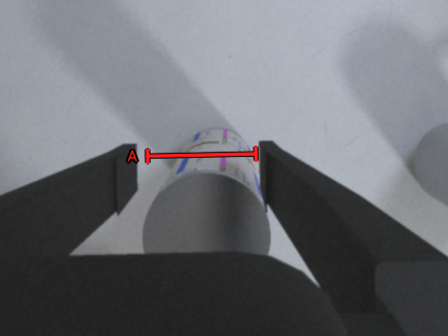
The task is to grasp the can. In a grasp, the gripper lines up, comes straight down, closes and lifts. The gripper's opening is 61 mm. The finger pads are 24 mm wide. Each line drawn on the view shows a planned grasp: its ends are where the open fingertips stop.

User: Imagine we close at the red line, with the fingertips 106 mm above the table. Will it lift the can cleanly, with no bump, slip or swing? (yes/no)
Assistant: no
